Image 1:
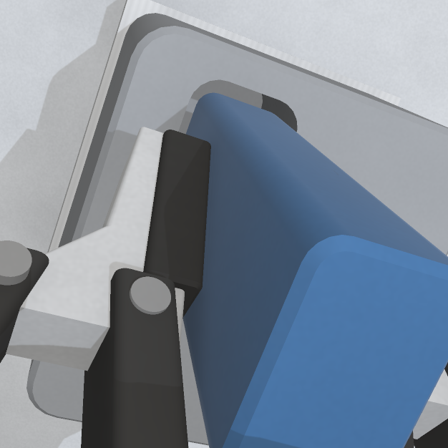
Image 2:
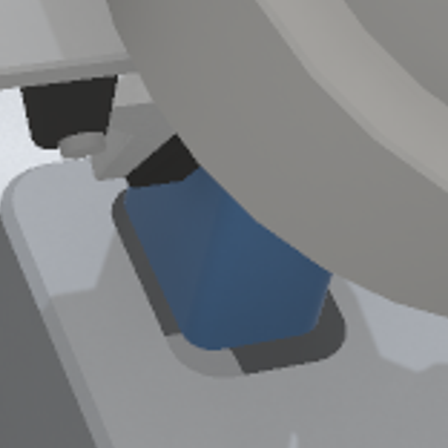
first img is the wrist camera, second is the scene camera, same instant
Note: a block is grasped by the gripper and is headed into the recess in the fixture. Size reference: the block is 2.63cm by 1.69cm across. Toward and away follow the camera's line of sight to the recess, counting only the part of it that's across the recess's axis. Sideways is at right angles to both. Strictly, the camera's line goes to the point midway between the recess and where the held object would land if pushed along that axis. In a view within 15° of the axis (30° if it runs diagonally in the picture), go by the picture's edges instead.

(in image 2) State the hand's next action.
It's lined up and straight, so push it straight in.
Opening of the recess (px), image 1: (225, 167)
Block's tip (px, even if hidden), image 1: (219, 167)
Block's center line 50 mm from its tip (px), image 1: (285, 280)
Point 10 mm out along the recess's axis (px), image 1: (234, 182)
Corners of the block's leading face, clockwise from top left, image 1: (204, 93), (278, 119), (233, 234), (162, 213)
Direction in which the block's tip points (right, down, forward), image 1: [-0.20, -0.33, 0.92]
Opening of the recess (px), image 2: (228, 270)
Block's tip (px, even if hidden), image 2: (219, 264)
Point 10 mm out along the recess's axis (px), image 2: (244, 213)
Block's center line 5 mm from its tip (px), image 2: (226, 236)
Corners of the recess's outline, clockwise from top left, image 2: (98, 188), (266, 163), (361, 353), (186, 386)
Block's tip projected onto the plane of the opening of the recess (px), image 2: (217, 271)
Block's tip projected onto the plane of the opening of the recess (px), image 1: (218, 165)
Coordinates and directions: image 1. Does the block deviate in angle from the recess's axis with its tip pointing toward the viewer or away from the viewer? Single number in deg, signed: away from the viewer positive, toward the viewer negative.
-0.2
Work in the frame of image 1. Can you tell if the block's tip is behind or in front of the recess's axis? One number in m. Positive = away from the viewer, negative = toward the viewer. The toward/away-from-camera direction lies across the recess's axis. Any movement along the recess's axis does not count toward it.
-0.001
